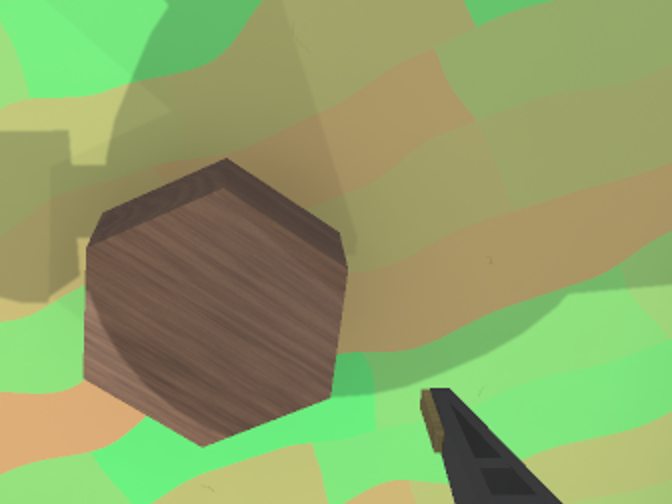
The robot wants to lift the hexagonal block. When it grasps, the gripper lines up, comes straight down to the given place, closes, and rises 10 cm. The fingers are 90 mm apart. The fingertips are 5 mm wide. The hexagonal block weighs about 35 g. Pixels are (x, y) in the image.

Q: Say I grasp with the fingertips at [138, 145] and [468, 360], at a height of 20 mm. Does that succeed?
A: No
